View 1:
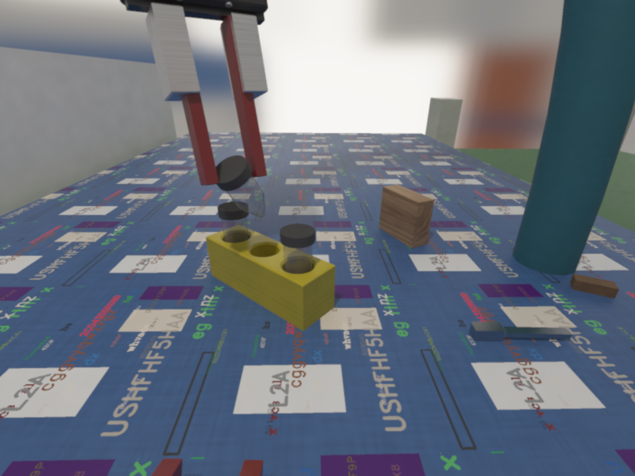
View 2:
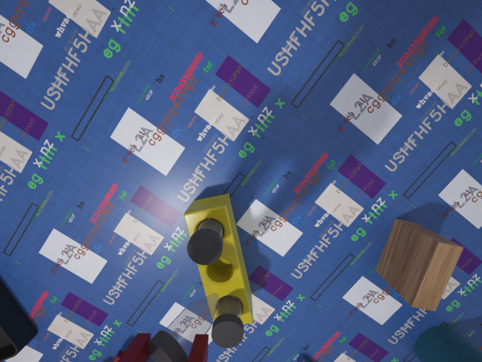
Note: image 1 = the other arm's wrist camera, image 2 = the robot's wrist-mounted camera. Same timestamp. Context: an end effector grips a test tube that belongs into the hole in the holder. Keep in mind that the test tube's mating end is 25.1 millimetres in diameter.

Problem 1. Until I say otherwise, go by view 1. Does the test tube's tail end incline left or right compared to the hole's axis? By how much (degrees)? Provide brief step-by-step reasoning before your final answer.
Tip at (262,215)
50 mm back along its center line: (235,177)
If it were straight, that would be at (258,160)
The difference has a component of 23.9 px left
At about 1.23 px/mm, that's 23.9 / 1.23 = 19.4 mm
Its tail end leans asin(19.4 / 50) = 23° that way, so its tip points right
Final answer: Left, 23°

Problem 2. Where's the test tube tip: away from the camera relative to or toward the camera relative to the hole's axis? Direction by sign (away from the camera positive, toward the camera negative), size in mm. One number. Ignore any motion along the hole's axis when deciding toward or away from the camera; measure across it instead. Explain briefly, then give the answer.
View 1: tip at (262,215), hole at (264,249)
View 2: tip at (216,295), hole at (219,271)
Let g be the gap along the axis, d the offset away from view 1's camera, and s the offset to the right in view 1
s ≈ -0.1 mm
In view 1 it looks 31.4 mm out along the axis: 0.89 g + 0.46 d = 31.4
In view 2 it looks 19.8 mm out along the axis: 0.56 g - 0.79 d + 0.27 s = 19.8
Solving: g = 35.3 mm, d = -0.1 mm
Final answer: -0.1

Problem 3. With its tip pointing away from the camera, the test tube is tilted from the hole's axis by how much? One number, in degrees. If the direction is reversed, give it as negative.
+25
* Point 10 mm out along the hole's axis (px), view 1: (264,239)
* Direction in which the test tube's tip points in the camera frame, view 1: [0.31, 0.56, 0.77]
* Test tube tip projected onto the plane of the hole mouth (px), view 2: (219,271)
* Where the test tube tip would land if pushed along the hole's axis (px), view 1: (264,249)
